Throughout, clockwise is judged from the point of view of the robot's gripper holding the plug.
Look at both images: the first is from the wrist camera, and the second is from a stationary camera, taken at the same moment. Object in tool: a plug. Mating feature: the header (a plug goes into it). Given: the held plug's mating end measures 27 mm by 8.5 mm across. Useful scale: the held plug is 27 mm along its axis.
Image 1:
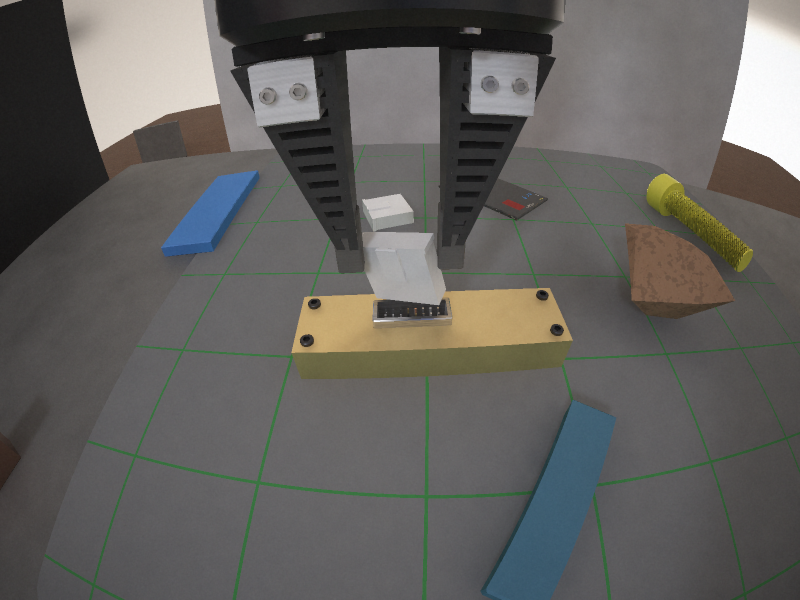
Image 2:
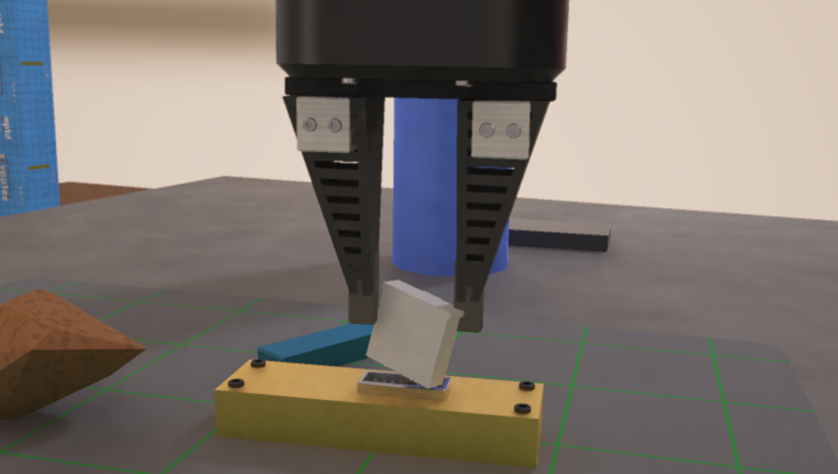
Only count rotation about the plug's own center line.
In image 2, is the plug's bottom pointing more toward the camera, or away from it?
away
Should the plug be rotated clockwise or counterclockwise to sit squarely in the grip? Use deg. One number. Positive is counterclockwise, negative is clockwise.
25
